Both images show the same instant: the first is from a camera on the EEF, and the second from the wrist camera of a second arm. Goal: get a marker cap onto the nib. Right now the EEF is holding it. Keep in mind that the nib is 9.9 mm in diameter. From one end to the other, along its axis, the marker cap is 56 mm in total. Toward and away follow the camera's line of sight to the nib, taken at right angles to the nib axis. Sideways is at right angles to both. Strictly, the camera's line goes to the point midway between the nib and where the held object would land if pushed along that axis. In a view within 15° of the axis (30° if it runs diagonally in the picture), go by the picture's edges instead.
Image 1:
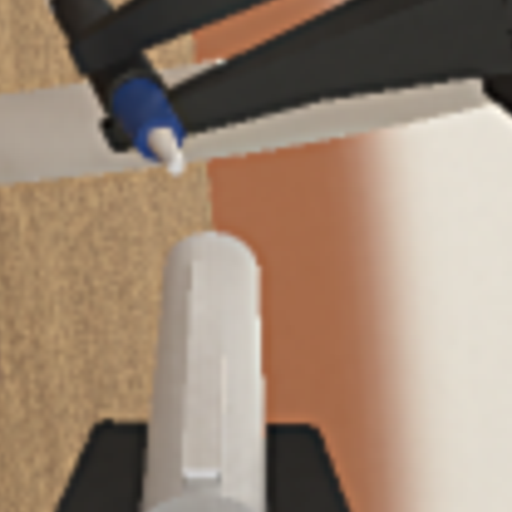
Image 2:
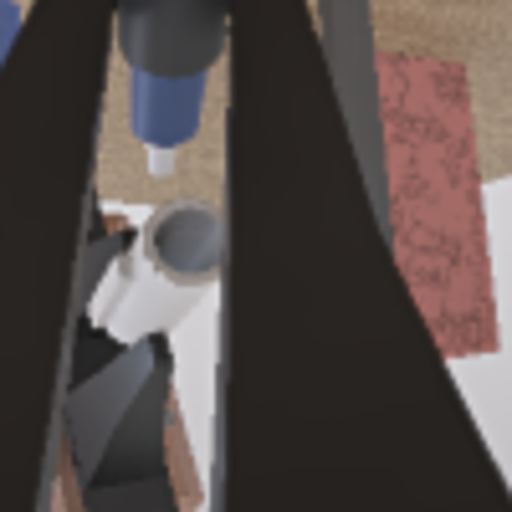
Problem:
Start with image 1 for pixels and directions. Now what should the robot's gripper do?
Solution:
Swing the marker cap's tail end 16 degrees to the right and 10 degrees further from the camera, pivoting on its leading end. Shift the marker cap 0.0040 m to the right and 0.0048 m nearer to the camera. Then guide it straight on.
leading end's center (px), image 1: (210, 271)
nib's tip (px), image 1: (176, 166)
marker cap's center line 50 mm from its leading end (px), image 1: (204, 502)
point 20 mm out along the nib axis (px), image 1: (214, 227)
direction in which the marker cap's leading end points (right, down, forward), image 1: [0.04, -0.33, 0.94]
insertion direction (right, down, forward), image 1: [-0.29, -0.33, 0.90]
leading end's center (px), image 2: (190, 241)
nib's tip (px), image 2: (160, 168)
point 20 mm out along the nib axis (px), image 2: (154, 246)
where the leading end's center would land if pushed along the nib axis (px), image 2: (201, 152)
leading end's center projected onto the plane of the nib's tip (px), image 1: (168, 198)
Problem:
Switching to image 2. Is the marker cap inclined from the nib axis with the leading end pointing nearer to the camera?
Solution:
yes
